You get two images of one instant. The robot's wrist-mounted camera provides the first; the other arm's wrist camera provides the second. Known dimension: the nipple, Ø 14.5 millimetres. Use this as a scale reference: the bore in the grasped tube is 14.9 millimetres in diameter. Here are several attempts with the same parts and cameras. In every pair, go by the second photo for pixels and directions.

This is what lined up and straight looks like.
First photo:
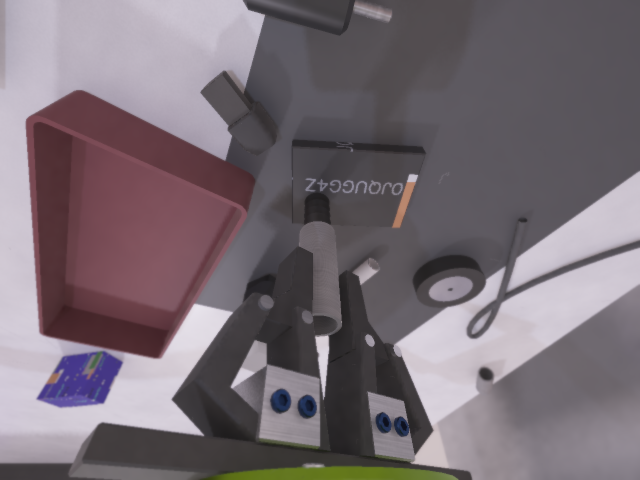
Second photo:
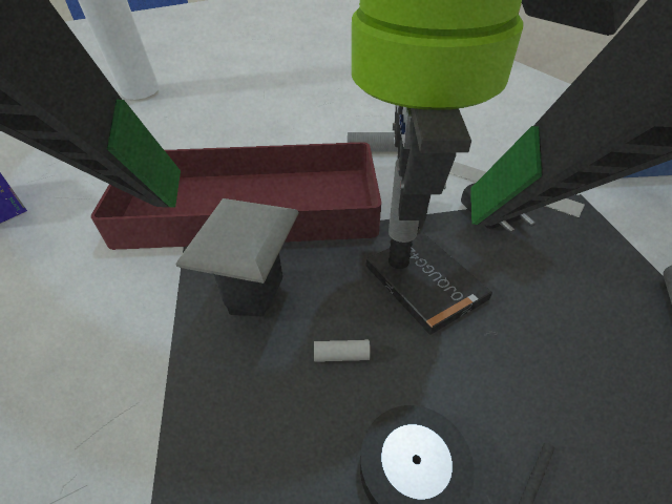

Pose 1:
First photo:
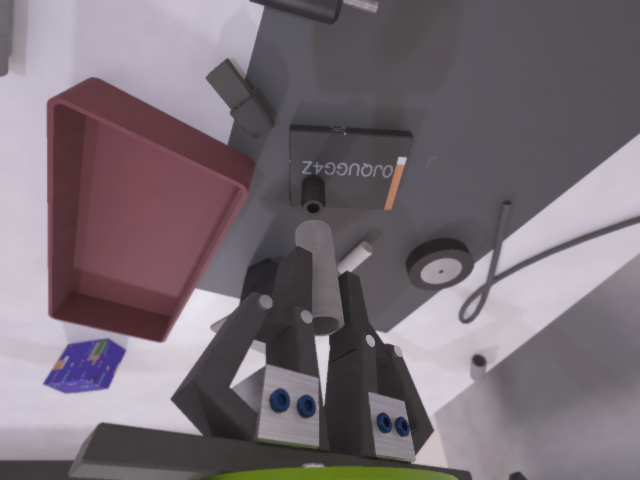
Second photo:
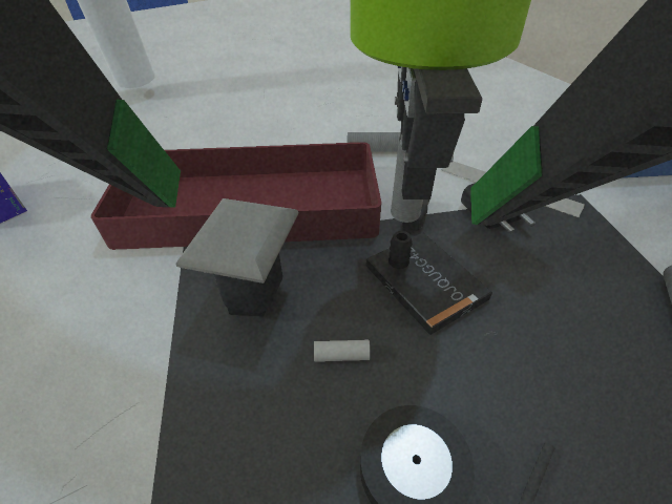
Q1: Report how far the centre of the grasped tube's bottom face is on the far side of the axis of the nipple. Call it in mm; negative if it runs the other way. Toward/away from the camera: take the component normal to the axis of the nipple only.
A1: 0.1
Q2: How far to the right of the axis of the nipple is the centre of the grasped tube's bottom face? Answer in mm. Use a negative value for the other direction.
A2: 0.1
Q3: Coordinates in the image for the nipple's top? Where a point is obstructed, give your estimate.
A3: [402, 236]
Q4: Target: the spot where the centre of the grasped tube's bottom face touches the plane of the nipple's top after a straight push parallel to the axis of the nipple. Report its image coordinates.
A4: [402, 236]

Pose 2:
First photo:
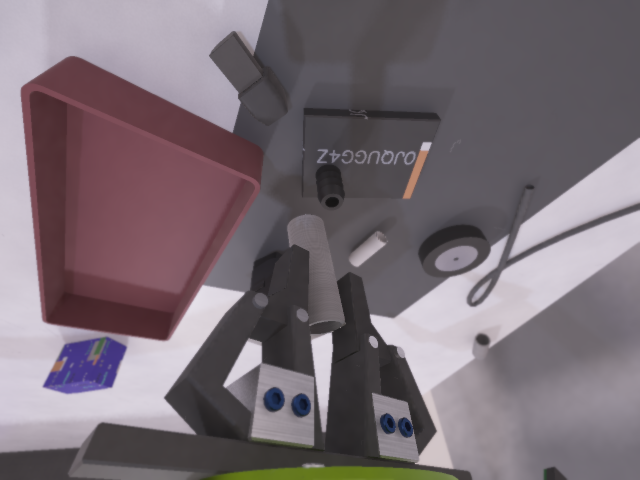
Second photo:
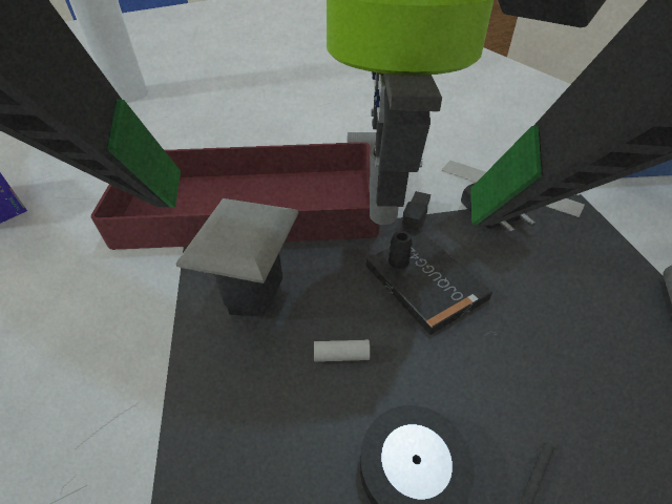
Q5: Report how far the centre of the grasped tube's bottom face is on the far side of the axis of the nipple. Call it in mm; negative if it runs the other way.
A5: 6.7
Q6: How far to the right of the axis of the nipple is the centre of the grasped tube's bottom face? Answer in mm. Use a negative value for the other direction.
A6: -13.4
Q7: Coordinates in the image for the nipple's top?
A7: [402, 236]
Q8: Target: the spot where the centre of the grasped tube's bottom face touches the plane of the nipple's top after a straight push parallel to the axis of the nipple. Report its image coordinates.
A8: [382, 227]

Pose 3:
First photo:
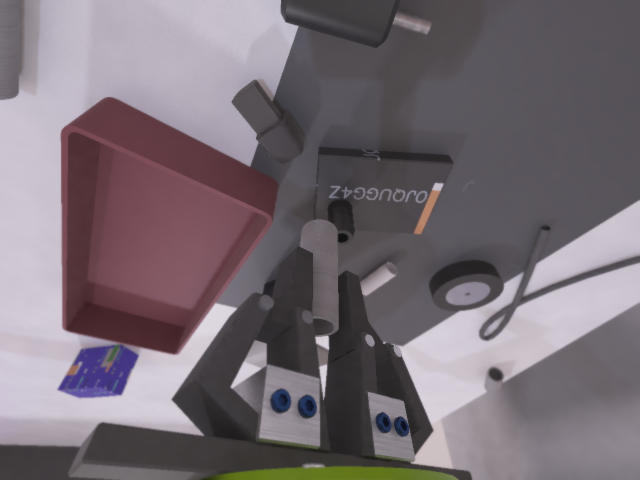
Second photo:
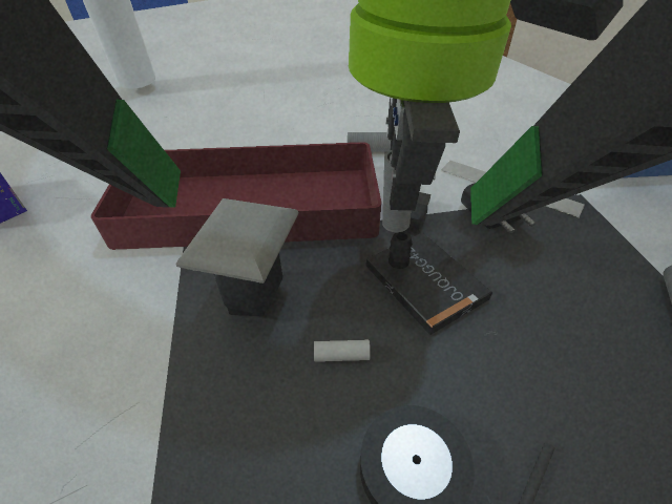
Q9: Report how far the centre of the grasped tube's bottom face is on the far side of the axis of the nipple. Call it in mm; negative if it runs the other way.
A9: 11.6
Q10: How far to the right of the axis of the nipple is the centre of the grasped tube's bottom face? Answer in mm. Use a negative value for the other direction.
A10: -5.0
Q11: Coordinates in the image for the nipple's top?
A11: [402, 236]
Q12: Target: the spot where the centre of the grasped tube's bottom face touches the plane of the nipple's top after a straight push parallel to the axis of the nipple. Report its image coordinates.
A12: [395, 224]
